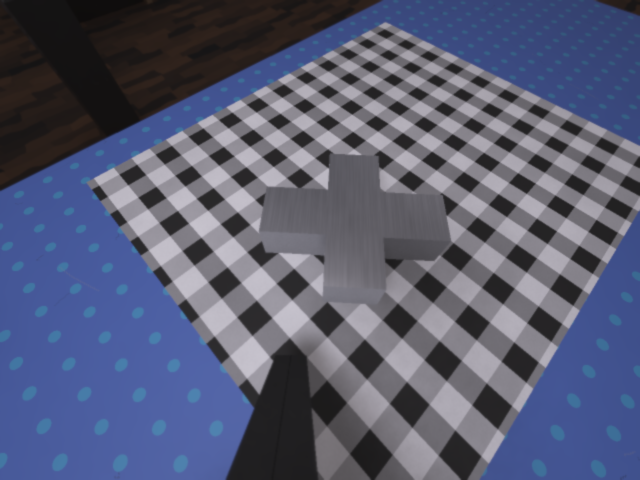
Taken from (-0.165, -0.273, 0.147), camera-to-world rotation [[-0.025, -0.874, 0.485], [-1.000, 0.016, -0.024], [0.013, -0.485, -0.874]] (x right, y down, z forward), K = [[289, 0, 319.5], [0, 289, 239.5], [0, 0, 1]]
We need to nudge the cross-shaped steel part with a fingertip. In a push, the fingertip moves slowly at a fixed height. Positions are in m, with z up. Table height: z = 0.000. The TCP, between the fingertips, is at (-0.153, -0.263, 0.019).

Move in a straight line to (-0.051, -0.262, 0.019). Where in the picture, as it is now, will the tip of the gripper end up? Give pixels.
(292, 174)

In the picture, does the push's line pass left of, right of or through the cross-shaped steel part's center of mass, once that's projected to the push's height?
Left of it

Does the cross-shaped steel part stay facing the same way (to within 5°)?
No
